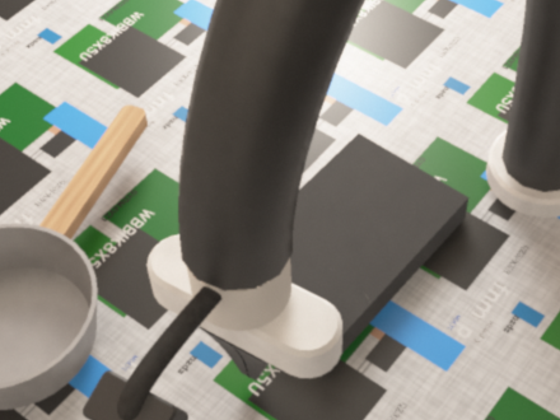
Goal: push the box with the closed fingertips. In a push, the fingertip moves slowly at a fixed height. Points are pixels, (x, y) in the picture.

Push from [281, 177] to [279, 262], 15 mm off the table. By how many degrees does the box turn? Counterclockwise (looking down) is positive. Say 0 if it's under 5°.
21

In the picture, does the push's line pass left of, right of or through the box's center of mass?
Left of it

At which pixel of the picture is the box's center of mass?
[345, 242]

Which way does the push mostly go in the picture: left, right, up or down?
down
